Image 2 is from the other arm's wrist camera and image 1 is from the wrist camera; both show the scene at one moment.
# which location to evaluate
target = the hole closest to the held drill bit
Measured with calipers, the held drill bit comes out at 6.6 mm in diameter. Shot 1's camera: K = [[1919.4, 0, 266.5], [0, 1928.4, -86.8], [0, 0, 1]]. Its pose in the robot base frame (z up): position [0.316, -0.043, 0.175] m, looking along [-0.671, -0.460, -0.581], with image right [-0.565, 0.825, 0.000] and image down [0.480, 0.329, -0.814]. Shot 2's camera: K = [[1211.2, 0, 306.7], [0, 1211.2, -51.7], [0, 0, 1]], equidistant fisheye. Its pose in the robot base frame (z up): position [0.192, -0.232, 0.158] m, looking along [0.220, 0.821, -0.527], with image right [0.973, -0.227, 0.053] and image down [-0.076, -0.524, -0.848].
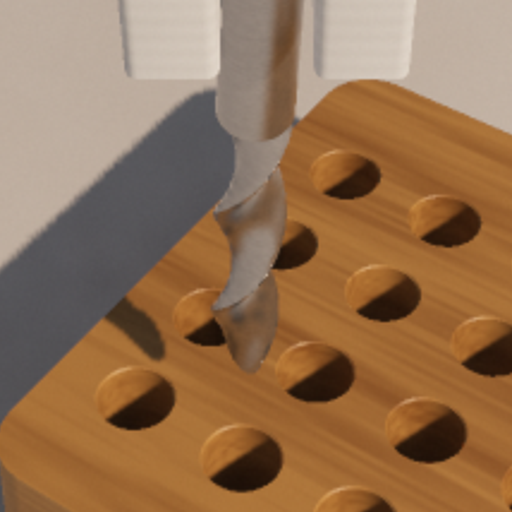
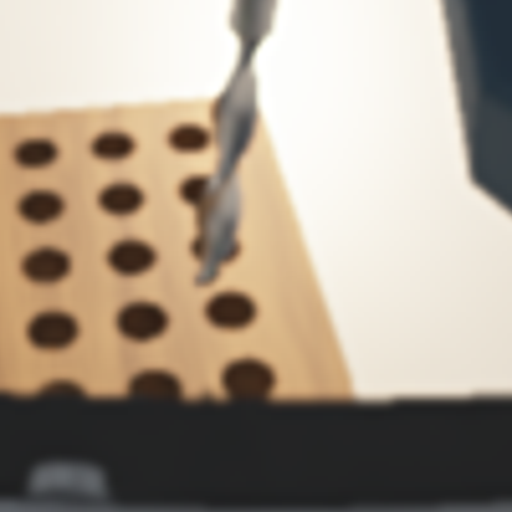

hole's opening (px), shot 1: (241, 457)
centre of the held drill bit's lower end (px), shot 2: (208, 275)
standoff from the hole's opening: 11.1 mm

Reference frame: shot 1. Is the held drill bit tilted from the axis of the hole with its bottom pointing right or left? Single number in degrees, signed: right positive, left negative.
-2

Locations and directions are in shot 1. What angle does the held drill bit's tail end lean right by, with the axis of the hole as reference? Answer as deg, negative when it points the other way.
2
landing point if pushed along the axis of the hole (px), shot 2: (208, 326)
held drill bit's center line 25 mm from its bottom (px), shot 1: (250, 201)
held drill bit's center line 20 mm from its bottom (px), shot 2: (228, 156)
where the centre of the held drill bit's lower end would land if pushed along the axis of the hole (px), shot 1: (243, 420)

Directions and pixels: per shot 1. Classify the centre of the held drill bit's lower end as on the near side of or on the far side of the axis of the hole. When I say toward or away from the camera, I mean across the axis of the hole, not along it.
far side

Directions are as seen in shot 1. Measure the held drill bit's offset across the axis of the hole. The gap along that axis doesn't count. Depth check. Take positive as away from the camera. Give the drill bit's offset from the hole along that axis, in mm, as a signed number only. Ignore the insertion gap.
+4.6
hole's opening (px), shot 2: (231, 310)
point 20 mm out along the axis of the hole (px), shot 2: (232, 215)
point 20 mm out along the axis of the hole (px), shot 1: (240, 316)
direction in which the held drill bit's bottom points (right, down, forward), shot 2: [-0.17, 0.92, 0.35]

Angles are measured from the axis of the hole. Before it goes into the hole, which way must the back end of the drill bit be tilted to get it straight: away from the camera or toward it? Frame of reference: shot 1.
The back end must be tilted 13° away from the camera.

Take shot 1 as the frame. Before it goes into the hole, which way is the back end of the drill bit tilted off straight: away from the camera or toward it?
The back end is tilted 13° toward the camera.
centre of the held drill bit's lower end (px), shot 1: (242, 344)
